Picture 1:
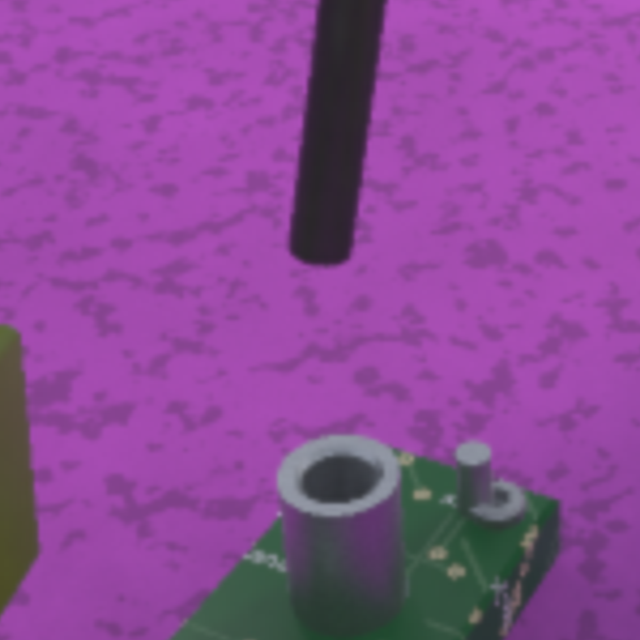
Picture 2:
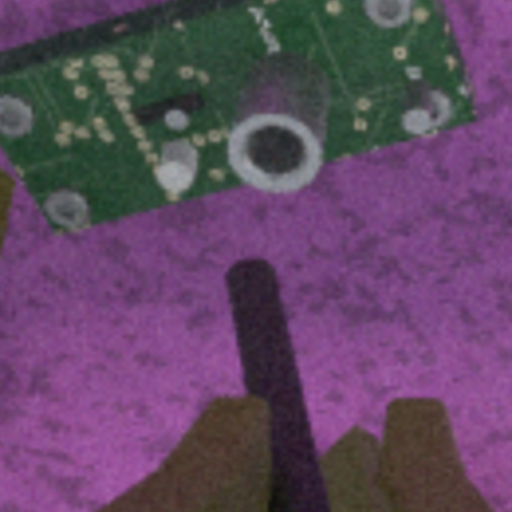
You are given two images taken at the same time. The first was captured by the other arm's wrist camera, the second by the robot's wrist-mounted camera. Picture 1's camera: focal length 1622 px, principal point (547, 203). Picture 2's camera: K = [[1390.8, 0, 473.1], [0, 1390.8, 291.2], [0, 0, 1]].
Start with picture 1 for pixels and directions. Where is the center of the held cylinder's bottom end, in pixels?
(319, 256)
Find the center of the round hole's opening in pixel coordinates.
(338, 474)
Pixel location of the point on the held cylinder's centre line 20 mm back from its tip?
(345, 53)
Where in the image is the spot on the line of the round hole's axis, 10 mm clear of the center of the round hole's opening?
(331, 396)
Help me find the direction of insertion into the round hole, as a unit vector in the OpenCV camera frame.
[0.00, 0.86, 0.52]
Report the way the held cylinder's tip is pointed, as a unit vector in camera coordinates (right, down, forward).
[-0.17, 0.92, 0.35]
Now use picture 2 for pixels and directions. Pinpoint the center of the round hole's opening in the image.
(274, 153)
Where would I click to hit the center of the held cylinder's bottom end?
(250, 274)
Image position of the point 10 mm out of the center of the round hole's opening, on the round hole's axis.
(266, 196)
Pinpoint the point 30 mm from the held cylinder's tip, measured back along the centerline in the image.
(286, 451)
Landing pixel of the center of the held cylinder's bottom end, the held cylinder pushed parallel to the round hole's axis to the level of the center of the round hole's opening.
(274, 152)
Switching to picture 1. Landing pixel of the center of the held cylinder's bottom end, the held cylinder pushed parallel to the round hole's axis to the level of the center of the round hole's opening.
(337, 473)
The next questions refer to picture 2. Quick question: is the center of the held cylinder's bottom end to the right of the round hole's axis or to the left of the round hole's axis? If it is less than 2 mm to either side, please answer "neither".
neither
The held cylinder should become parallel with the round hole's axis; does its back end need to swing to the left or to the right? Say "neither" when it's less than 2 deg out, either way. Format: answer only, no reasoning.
Left
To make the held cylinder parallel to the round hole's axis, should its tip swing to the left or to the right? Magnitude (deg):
Right, 14 deg
